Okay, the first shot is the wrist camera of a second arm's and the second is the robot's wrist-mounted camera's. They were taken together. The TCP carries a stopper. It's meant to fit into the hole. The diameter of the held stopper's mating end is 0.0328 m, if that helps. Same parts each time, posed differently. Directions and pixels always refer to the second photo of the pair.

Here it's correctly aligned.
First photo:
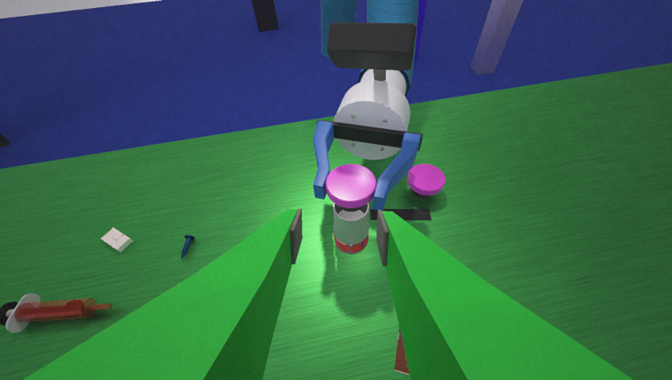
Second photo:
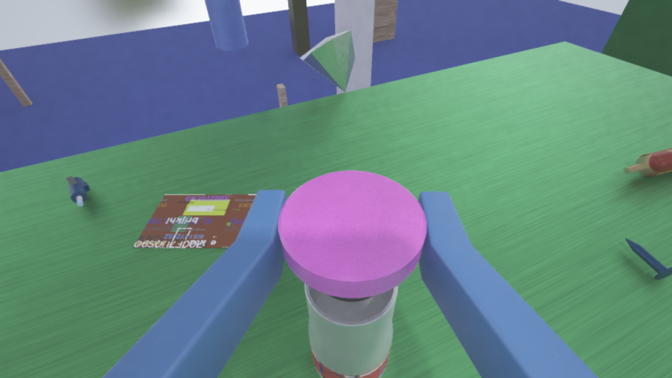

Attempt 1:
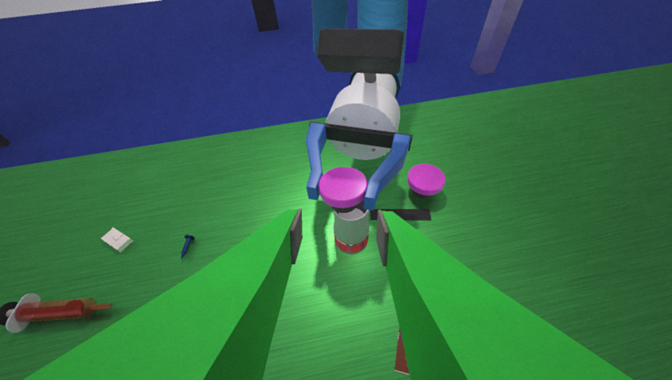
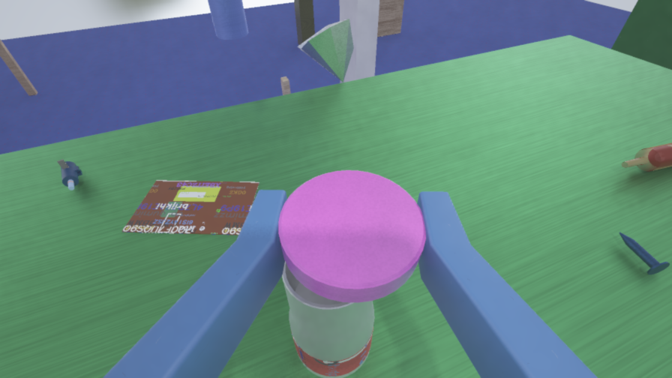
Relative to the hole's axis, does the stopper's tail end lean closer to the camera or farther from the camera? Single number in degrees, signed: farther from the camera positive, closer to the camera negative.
-4
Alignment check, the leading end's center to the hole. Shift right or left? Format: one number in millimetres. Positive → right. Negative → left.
-7.4
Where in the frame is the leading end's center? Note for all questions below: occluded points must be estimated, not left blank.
[348, 265]

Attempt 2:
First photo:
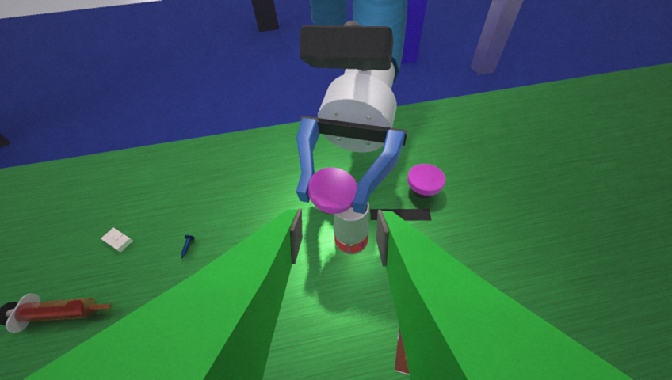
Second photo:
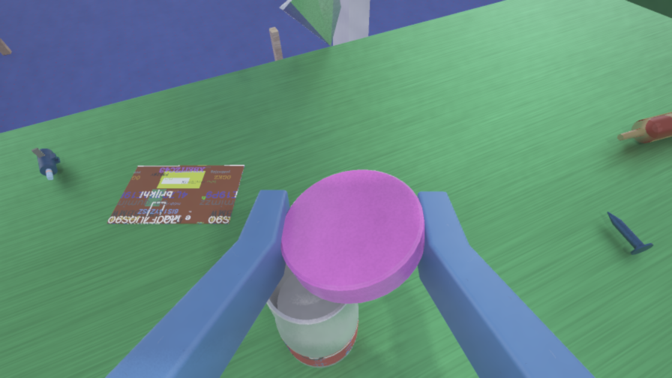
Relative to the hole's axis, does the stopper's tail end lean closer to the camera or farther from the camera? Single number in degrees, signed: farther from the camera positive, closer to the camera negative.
5
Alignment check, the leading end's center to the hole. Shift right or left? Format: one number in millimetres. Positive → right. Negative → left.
-21.4
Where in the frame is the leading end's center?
[364, 264]
